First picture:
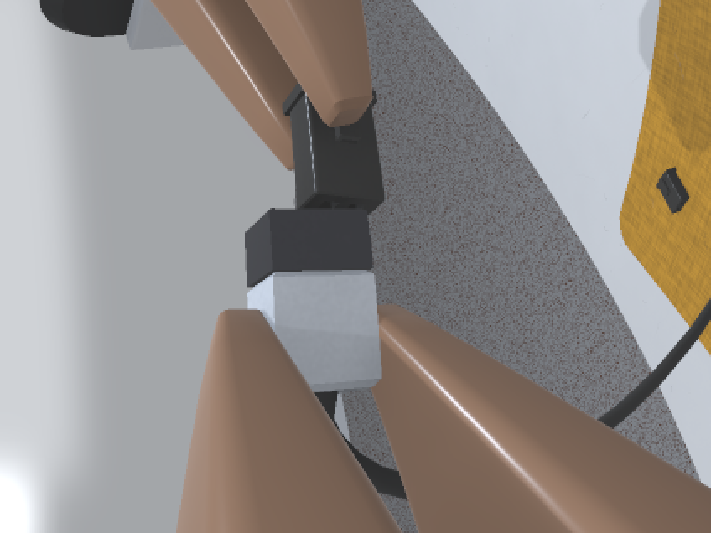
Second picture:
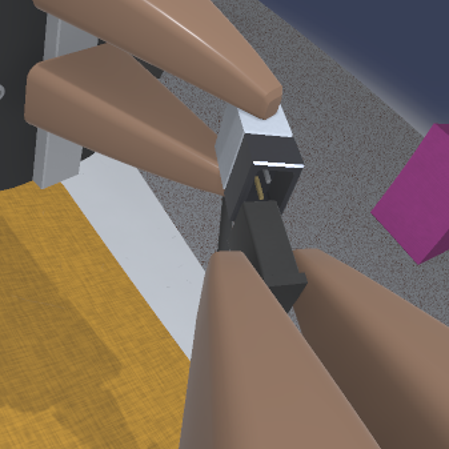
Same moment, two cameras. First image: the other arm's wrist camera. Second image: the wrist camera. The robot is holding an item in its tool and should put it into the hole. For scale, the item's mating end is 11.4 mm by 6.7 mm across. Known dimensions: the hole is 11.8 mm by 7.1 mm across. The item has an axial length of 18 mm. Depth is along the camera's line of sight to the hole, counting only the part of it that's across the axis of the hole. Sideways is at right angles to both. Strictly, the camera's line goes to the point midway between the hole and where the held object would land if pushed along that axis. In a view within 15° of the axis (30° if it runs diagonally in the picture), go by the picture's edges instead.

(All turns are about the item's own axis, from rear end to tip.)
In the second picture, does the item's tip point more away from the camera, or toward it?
away

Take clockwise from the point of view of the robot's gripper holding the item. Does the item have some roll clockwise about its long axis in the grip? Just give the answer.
no

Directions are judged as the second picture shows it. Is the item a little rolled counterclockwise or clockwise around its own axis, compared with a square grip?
counterclockwise
